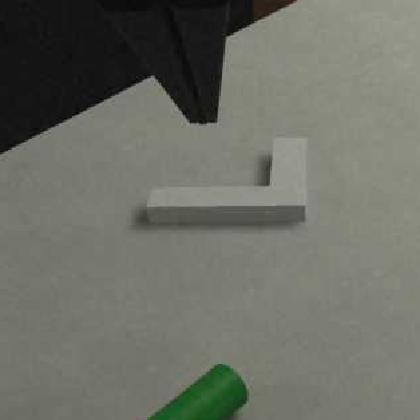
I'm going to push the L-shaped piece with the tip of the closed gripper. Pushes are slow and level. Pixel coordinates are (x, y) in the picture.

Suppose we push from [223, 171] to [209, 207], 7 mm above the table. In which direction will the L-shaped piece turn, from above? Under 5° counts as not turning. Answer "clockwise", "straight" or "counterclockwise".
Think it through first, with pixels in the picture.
In the picture, it goes mostly down.
The center of mass is at [252, 189].
The push's line passes left of the center of mass.
Pushing down, left of the center of mass, turns it counterclockwise.
Answer: counterclockwise
